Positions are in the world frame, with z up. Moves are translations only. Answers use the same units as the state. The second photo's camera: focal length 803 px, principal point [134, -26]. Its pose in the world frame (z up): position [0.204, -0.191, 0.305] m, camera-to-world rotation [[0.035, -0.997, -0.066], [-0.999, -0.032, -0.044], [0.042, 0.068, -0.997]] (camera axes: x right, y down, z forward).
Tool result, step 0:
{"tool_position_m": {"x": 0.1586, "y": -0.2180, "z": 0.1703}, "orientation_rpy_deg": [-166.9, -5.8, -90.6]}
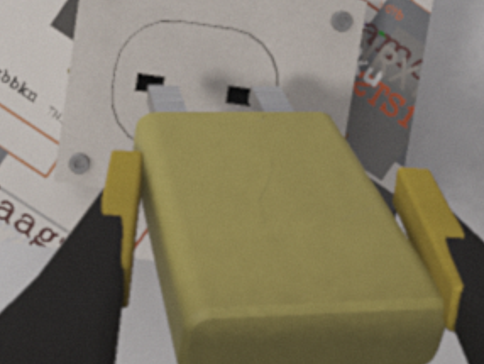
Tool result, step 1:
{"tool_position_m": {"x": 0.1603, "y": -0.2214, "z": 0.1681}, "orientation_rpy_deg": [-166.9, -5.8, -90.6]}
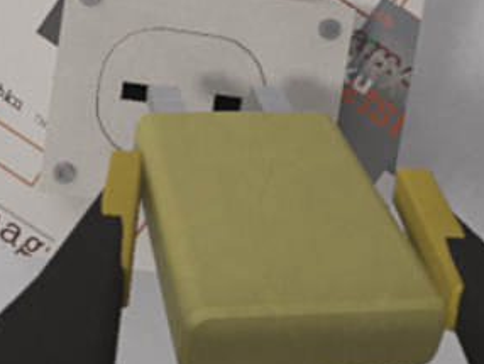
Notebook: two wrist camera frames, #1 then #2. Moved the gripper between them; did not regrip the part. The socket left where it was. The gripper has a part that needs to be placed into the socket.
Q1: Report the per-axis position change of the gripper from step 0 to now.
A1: {"x": 0.0017, "y": -0.0034, "z": -0.0022}
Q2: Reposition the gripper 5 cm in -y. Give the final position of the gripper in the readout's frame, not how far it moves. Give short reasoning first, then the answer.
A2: Now at {"x": 0.1603, "y": -0.2214, "z": 0.1681}
Move by {"x": 0.0000, "y": -0.0500, "z": 0.0000}
x: 0.1603 + 0.0000 = 0.1603
y: -0.2214 - 0.0500 = -0.2714
z: 0.1681 + 0.0000 = 0.1681
So: {"x": 0.1603, "y": -0.2714, "z": 0.1681}
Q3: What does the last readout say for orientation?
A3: [-166.9, -5.8, -90.6]
